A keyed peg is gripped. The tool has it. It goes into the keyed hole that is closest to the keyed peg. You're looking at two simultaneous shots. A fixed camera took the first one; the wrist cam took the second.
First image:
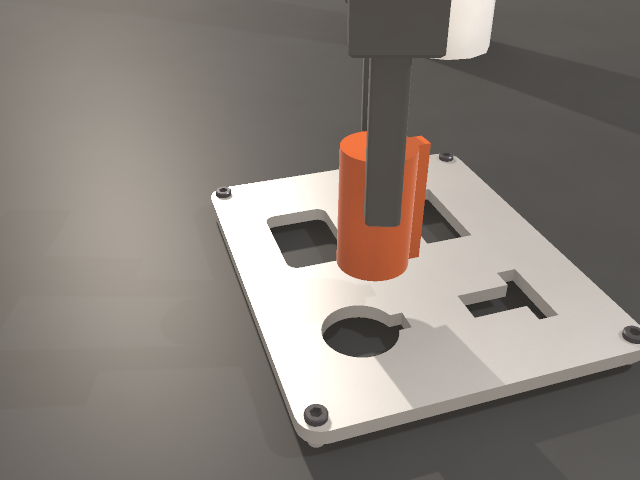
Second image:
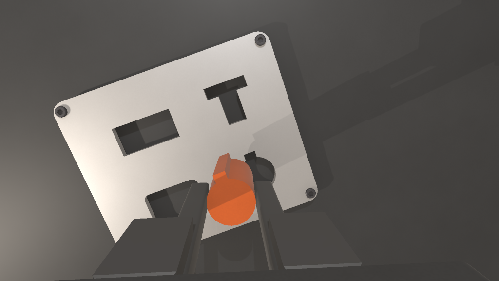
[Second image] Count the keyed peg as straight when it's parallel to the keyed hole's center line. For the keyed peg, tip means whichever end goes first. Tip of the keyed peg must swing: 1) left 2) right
1
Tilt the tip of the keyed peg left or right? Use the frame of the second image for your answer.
Left
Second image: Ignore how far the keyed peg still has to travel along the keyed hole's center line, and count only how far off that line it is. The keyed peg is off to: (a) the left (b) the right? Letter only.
a
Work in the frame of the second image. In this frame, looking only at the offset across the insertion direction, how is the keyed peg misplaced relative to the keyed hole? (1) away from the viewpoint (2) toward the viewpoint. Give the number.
2
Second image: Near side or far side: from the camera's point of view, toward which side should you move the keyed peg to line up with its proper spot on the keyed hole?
Far side
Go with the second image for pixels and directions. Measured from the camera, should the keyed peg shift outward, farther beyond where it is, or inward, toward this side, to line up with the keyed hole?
Outward
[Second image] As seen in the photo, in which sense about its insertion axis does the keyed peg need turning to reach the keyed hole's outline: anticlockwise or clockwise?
clockwise
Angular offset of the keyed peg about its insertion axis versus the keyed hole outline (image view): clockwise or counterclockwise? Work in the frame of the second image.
counterclockwise
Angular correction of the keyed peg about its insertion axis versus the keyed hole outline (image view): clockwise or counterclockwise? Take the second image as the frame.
clockwise
